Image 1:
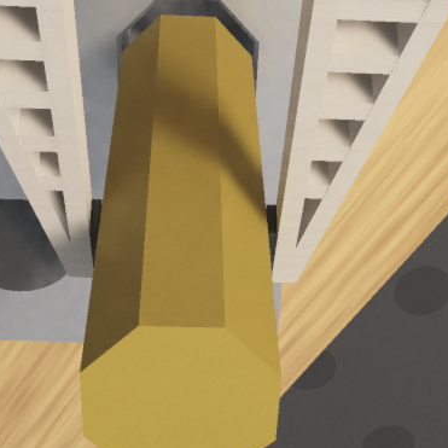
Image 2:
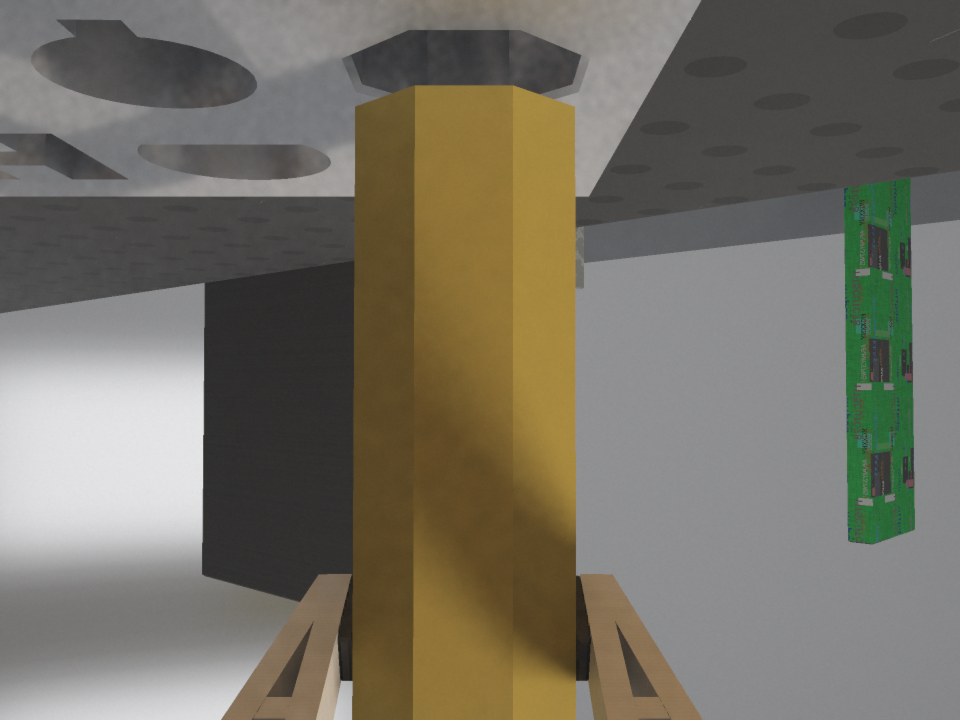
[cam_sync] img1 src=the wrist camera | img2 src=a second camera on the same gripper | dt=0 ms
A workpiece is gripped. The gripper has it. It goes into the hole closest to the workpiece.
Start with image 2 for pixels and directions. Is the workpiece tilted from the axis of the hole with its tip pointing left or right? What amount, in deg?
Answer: 0 degrees
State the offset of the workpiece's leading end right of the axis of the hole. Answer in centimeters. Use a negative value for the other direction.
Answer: 0.0
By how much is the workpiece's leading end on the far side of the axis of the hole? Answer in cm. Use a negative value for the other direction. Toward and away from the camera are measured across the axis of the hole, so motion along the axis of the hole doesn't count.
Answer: 0.0
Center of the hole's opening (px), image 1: [187, 68]
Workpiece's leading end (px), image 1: [187, 79]
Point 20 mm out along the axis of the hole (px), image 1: [187, 104]
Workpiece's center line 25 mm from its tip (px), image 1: [186, 127]
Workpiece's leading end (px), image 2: [465, 119]
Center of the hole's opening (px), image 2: [466, 76]
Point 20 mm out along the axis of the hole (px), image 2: [466, 218]
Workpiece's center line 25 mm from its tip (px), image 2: [465, 298]
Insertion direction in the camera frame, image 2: [0.00, -1.00, 0.03]
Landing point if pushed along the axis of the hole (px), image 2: [465, 76]
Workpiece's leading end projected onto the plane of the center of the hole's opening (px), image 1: [187, 69]
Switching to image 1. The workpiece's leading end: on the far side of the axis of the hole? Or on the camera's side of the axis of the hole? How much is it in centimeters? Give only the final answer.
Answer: 0.0 cm
